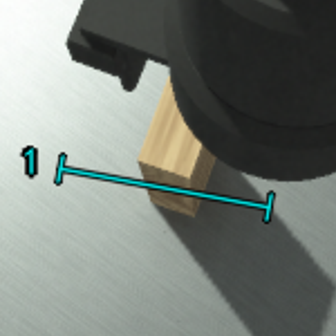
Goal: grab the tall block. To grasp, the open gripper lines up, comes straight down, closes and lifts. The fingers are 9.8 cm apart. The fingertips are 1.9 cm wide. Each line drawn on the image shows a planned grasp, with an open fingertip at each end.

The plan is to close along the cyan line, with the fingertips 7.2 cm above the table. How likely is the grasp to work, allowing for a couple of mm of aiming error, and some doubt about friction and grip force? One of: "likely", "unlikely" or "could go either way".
likely
